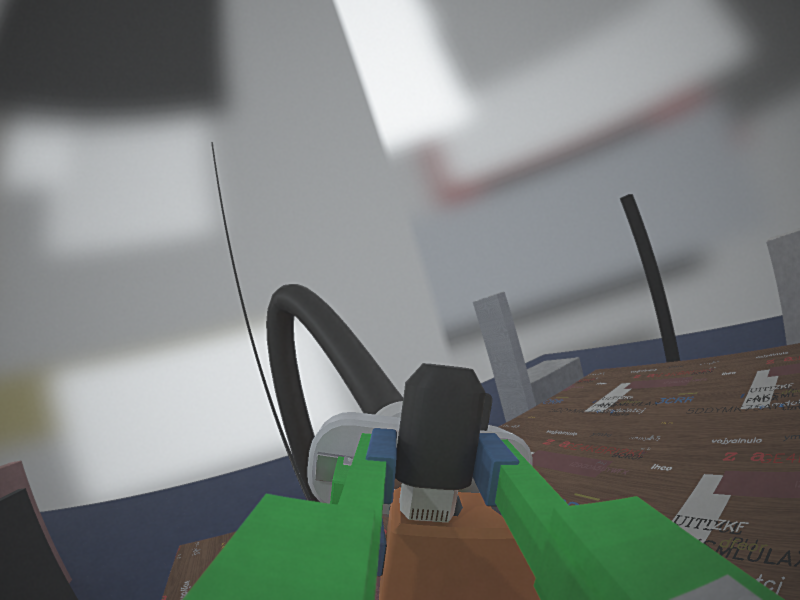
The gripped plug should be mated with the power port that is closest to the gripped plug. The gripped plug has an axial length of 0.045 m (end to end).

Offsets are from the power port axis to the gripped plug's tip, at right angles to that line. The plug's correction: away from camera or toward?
Away from the camera.

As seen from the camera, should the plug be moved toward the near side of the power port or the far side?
far

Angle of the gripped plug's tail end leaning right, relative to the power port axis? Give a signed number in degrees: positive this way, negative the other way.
-0.6

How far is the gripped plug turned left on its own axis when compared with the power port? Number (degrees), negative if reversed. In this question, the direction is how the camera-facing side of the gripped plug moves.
0.0

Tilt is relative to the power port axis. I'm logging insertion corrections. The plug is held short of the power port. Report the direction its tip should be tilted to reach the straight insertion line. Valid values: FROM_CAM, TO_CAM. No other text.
FROM_CAM

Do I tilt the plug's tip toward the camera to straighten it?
No.

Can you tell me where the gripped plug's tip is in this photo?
(426, 511)

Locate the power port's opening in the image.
(436, 504)

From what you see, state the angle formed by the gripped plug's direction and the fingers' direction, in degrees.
93.4°

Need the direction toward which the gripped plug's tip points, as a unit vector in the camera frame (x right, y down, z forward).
[-0.12, 0.99, -0.12]

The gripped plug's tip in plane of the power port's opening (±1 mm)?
yes

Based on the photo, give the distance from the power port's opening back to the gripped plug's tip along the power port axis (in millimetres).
0.7 mm

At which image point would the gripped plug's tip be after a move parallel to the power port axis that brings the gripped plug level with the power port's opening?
(426, 513)

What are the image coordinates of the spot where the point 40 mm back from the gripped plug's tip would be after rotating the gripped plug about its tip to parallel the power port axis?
(446, 384)
